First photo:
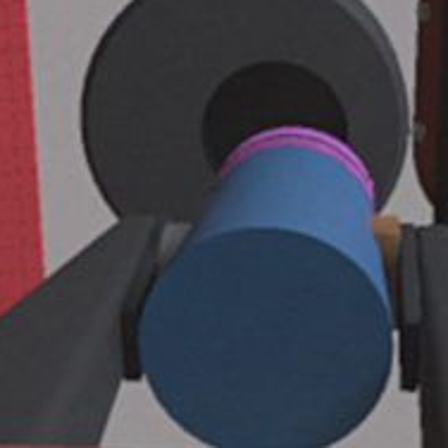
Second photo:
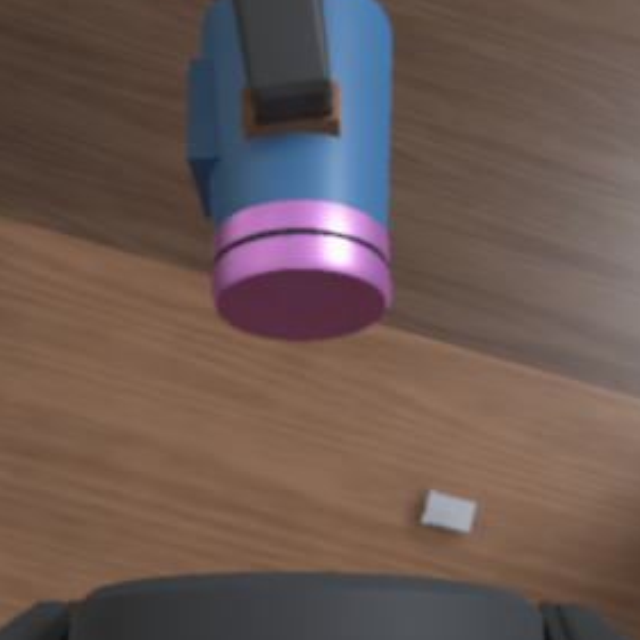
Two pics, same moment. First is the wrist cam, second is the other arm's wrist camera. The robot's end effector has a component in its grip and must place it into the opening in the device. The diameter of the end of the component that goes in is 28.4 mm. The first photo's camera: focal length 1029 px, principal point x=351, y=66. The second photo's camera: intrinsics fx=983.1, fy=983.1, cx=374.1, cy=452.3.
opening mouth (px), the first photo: x=274, y=133
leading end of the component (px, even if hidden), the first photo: x=294, y=203
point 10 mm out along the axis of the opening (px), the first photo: x=271, y=146
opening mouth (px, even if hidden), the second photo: x=299, y=597
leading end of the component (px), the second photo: x=301, y=307
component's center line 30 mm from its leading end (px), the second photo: x=298, y=143
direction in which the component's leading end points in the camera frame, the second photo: [0.04, 0.96, -0.29]
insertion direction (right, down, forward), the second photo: [0.00, 0.96, -0.26]
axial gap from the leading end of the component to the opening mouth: 45.1 mm
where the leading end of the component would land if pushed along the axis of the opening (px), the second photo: x=294, y=592
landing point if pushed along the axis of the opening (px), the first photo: x=304, y=135
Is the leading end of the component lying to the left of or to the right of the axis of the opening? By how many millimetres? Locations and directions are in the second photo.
left, 0.8 mm
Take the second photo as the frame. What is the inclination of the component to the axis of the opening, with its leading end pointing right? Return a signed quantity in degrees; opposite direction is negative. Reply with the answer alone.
2
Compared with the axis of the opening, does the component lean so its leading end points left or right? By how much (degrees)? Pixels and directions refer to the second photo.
right, 2°
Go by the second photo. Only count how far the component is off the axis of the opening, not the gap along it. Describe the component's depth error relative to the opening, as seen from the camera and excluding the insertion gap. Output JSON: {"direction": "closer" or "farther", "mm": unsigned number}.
{"direction": "closer", "mm": 6.4}
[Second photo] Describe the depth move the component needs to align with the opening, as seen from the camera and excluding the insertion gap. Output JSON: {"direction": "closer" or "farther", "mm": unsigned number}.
{"direction": "farther", "mm": 6.4}
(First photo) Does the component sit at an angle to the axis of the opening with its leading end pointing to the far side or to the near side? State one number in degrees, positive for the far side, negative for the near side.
-3
